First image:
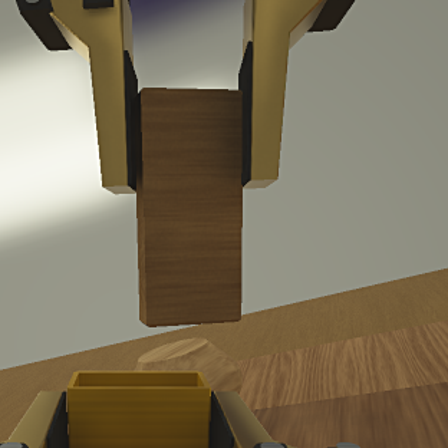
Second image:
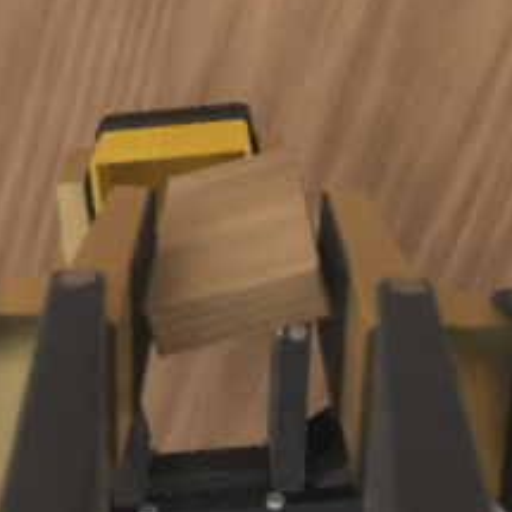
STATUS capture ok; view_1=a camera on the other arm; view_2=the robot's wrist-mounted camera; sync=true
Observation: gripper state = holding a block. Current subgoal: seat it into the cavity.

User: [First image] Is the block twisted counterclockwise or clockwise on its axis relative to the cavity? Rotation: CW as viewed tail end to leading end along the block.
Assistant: counterclockwise

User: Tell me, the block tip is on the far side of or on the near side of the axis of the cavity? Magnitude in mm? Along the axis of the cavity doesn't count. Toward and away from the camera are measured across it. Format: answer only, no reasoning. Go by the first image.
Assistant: far side, 7.1 mm

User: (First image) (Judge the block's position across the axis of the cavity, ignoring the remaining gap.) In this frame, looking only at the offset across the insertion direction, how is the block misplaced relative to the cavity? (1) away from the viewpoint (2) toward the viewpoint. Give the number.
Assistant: 1

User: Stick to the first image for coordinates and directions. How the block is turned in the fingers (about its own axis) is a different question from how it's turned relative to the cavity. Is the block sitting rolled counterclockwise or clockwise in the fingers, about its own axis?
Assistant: counterclockwise
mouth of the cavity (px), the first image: [138, 379]
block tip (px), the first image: [189, 322]
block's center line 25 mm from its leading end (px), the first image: [189, 230]
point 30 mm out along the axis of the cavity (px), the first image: [138, 266]
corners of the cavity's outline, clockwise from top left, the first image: [78, 372], [197, 372], [205, 387], [72, 387]
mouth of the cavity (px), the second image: [173, 191]
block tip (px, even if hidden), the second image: [236, 179]
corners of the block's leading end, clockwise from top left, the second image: [174, 180], [289, 147], [298, 179], [184, 210]
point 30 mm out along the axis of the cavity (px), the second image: [168, 241]
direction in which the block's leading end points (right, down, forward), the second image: [0.03, -0.27, 0.96]
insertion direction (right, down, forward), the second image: [0.00, -0.25, 0.97]
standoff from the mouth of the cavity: 14.6 mm
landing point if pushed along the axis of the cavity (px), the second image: [233, 159]
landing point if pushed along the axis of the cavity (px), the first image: [188, 374]
